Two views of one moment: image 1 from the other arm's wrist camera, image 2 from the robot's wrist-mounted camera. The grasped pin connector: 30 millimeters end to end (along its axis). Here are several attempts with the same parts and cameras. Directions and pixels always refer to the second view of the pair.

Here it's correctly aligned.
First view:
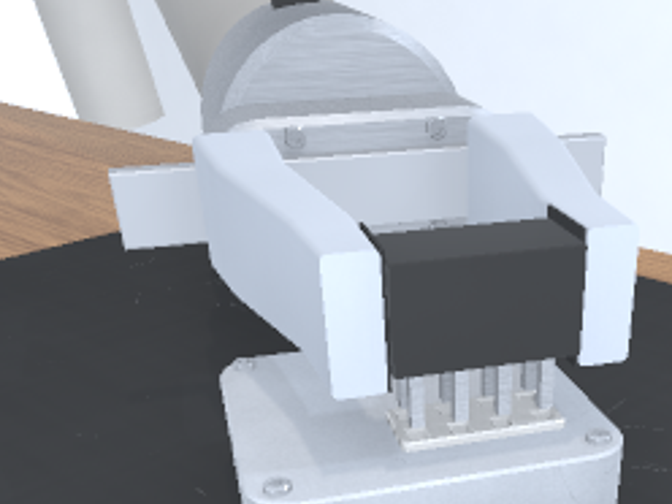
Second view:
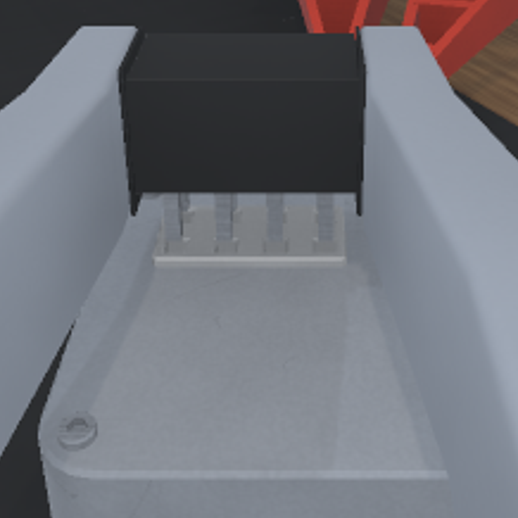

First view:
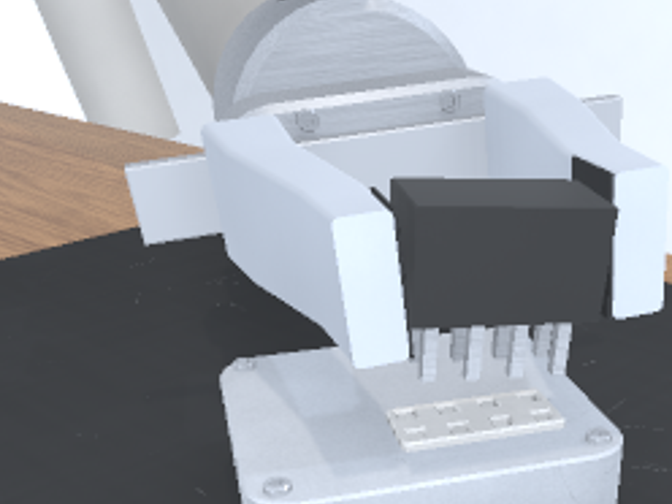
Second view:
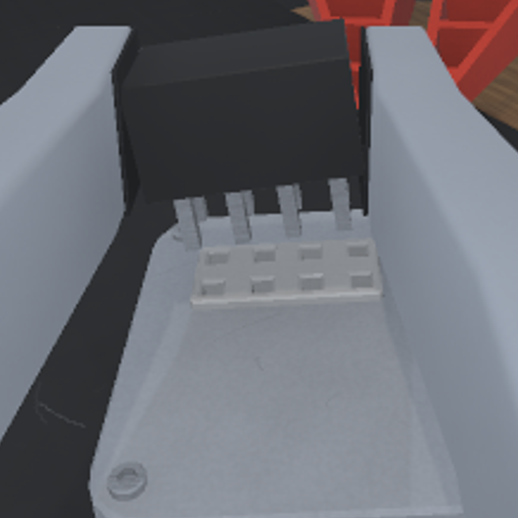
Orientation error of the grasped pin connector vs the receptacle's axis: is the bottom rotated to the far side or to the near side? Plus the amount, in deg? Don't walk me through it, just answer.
Near side, 2.4 deg
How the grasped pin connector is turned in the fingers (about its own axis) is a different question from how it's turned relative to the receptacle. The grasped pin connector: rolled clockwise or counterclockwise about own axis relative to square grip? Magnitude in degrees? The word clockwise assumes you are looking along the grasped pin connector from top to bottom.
Clockwise, 0.3 deg
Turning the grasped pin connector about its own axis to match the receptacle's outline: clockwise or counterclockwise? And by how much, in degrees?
0.0 deg

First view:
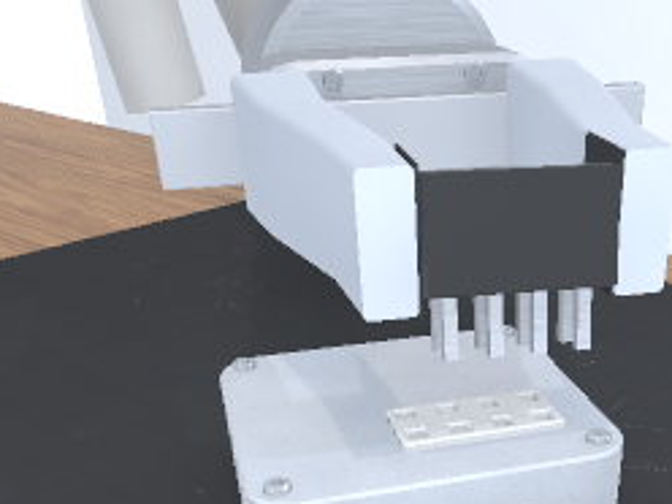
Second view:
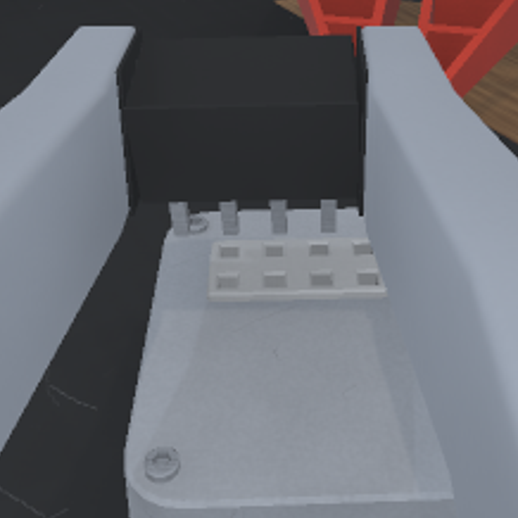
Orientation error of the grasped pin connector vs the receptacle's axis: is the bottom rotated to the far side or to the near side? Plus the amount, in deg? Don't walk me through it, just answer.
Far side, 11.4 deg
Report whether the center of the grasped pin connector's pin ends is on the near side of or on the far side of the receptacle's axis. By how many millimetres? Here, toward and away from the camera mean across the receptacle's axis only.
Near side, 0.5 mm
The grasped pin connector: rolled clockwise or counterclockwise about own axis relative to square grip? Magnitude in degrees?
Counterclockwise, 0.2 deg
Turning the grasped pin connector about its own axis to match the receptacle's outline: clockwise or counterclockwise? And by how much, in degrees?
Counterclockwise, 2.2 deg

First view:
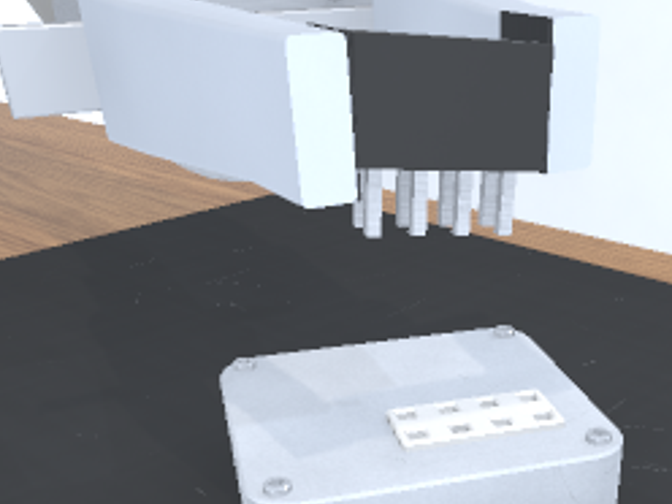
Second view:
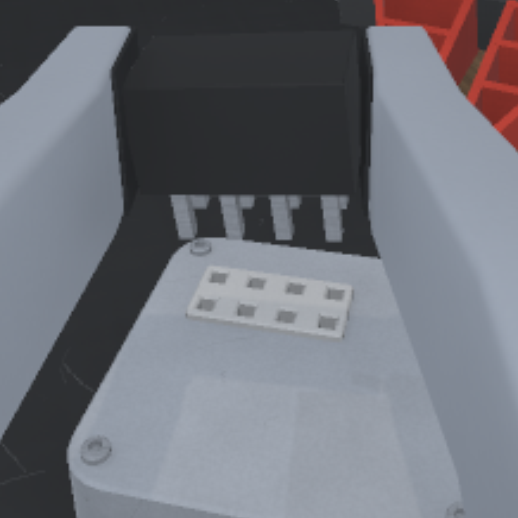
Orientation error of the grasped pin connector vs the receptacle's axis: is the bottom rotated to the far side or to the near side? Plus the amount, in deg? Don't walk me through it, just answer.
Far side, 2.1 deg
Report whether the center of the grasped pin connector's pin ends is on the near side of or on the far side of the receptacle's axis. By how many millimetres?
Near side, 15.4 mm
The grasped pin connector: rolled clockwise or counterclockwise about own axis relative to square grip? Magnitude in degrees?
Clockwise, 8.4 deg
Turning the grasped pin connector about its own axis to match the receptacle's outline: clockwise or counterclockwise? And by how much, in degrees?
Clockwise, 3.4 deg

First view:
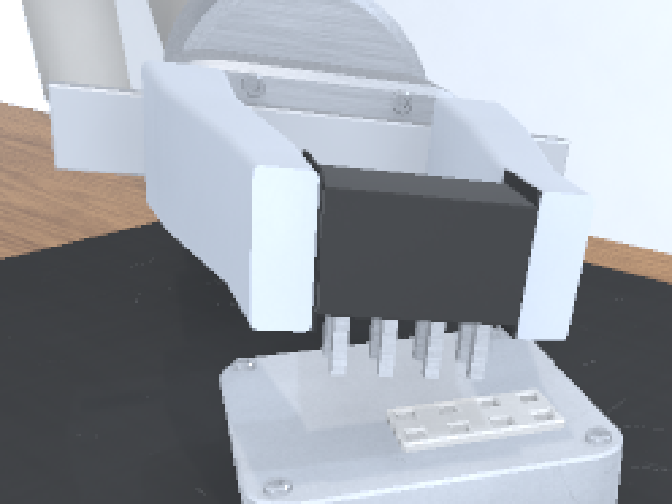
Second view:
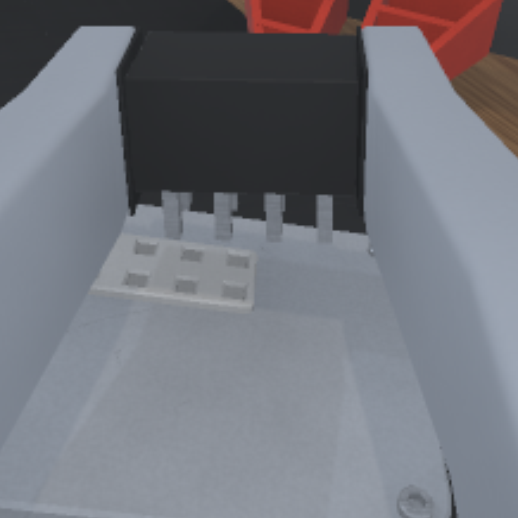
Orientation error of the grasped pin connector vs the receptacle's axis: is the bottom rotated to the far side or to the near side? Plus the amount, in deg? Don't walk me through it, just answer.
Far side, 0.2 deg
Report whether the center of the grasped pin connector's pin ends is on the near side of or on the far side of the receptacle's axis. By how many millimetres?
Near side, 0.4 mm
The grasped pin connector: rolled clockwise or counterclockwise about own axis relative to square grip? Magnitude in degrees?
Clockwise, 2.3 deg
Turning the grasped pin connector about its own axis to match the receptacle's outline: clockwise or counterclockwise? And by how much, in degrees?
Counterclockwise, 2.3 deg

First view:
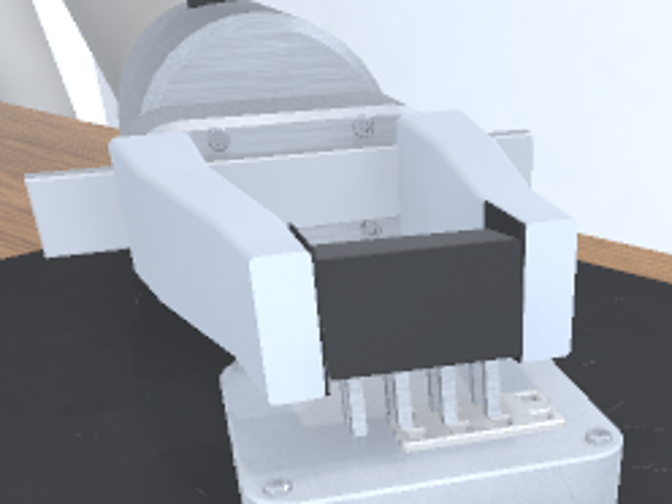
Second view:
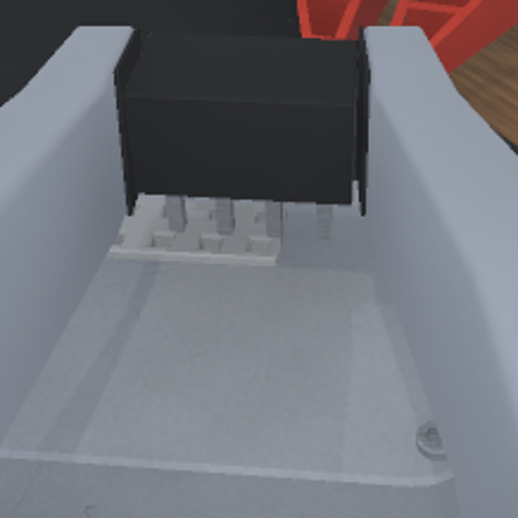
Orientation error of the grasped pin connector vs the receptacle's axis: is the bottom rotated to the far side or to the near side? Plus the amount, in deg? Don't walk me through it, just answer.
Far side, 9.1 deg
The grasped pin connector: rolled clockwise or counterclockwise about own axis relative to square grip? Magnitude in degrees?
Clockwise, 5.2 deg
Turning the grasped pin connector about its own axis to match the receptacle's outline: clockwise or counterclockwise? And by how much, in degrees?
Counterclockwise, 0.6 deg
